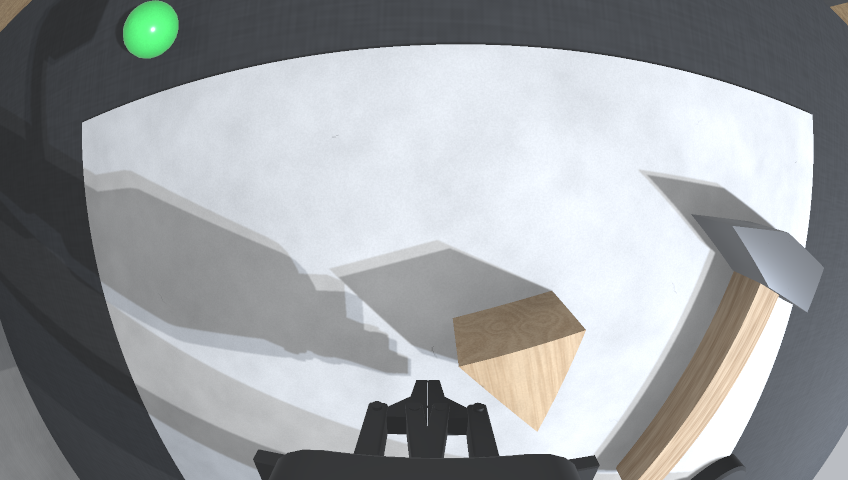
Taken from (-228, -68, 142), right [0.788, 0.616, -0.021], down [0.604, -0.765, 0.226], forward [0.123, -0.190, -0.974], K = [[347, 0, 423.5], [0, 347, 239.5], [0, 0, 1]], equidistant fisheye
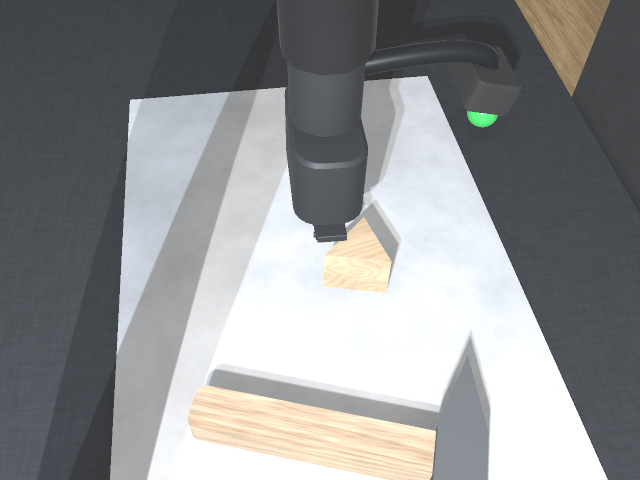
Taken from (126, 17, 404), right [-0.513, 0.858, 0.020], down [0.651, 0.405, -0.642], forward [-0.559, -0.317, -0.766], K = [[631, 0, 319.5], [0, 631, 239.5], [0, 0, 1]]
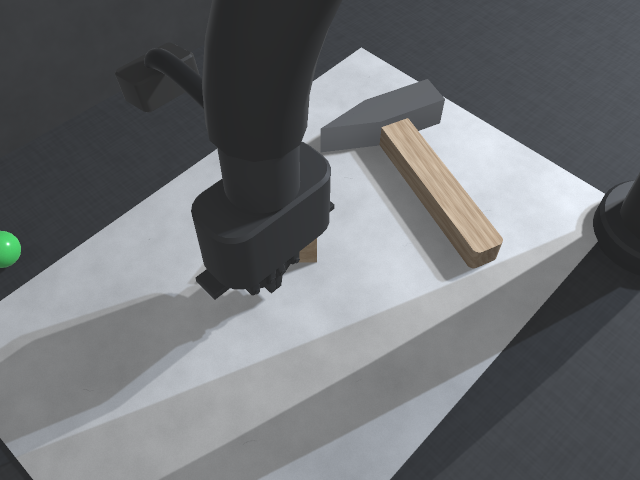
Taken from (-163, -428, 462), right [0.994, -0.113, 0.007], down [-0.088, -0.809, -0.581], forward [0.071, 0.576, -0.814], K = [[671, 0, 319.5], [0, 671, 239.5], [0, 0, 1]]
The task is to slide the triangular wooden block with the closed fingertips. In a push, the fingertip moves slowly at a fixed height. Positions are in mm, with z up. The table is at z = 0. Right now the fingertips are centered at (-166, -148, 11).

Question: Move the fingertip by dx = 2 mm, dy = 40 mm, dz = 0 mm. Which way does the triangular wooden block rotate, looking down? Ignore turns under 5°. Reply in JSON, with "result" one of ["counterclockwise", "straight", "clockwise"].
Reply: {"result": "clockwise"}

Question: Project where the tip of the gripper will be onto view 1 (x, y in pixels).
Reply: (489, 332)

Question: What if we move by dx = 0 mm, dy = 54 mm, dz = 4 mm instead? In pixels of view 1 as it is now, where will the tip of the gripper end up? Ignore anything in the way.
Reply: (510, 308)

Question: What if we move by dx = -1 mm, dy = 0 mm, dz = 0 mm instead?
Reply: (426, 388)

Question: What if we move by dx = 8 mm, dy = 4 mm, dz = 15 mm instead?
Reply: (447, 411)
